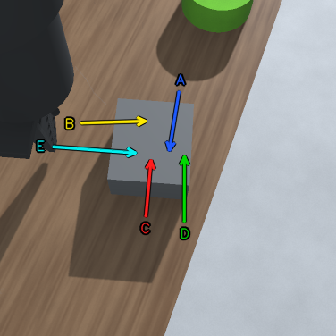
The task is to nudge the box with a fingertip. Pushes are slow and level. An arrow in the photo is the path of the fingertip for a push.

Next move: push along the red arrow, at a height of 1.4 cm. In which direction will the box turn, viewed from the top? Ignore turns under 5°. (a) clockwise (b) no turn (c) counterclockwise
b
